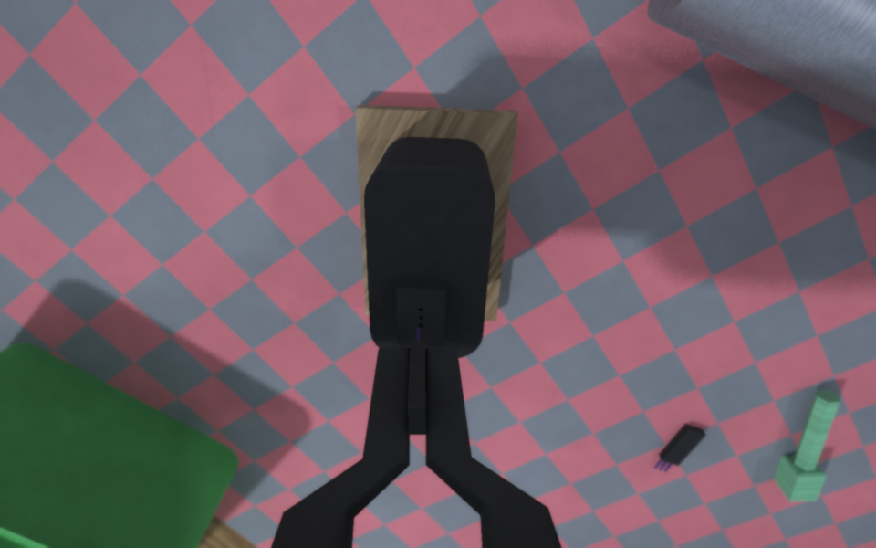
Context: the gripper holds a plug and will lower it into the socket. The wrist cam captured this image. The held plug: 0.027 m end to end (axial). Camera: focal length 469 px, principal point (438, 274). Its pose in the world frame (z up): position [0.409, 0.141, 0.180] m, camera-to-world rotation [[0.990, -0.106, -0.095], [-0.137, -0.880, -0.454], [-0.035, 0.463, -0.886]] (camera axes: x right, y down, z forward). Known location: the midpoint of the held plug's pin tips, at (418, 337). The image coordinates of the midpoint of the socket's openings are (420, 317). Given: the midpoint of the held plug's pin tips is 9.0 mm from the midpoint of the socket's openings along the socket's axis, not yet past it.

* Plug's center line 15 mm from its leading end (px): (417, 378)
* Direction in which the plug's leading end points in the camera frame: [-0.03, -0.51, 0.86]
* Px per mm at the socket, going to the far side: 3.1
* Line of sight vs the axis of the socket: 33 degrees
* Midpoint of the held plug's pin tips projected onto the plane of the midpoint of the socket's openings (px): (420, 317)
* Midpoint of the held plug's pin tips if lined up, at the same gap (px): (418, 337)
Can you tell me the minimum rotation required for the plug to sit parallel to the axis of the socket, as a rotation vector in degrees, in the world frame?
[-3, -3, 0]
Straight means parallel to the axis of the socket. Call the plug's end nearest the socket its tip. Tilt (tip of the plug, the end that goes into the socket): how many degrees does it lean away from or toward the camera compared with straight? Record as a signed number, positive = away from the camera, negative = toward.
-3°
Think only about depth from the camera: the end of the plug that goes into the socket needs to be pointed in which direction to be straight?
Away from the camera
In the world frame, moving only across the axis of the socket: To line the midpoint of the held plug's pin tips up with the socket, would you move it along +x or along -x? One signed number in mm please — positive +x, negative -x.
0
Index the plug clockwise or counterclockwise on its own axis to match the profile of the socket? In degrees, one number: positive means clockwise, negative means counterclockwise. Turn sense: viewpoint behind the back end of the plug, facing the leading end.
1
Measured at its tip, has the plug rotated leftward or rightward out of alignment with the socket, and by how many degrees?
Leftward, 4°
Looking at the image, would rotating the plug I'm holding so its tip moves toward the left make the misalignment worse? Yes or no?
Yes
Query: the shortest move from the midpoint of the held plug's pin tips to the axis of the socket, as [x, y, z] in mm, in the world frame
[0.1, 0.0, 0.0]
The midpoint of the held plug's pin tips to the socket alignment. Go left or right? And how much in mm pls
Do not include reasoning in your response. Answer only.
0 mm
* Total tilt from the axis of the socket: 5 degrees
